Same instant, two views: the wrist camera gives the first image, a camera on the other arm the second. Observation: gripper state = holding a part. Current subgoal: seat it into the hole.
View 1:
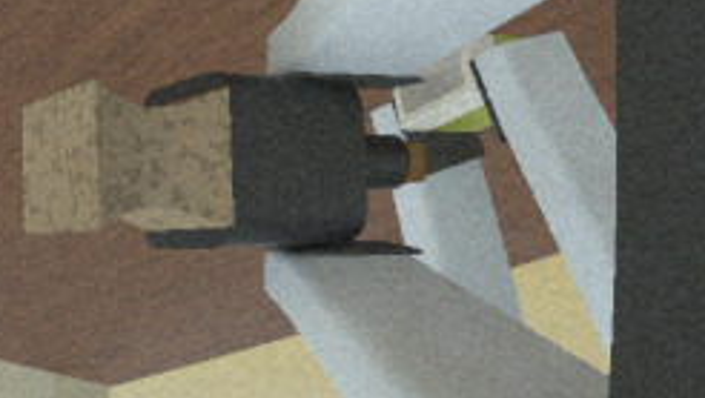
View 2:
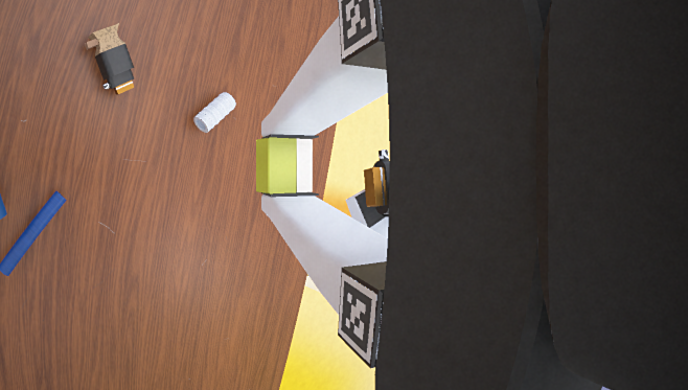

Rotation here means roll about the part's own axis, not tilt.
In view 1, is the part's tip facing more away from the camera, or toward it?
away
